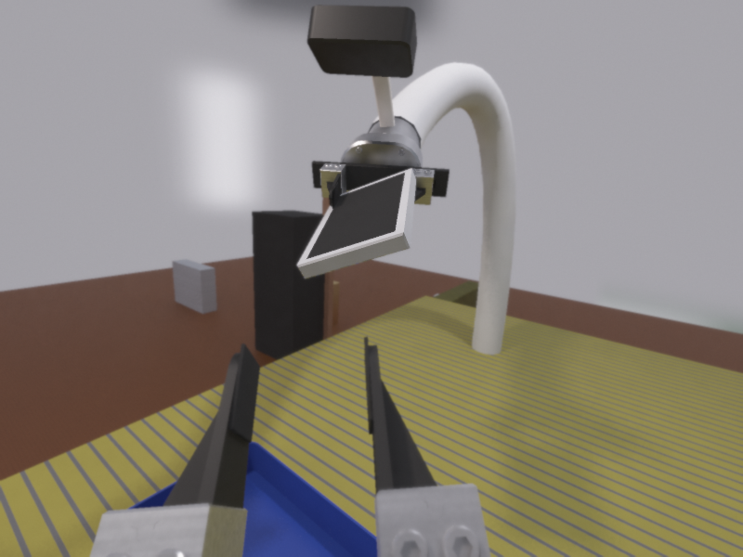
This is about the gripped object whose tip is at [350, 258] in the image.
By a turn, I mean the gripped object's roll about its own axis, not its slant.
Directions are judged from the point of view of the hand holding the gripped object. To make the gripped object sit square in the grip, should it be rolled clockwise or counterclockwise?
Counterclockwise
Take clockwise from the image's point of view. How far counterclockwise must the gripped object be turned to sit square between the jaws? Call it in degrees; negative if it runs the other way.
-24
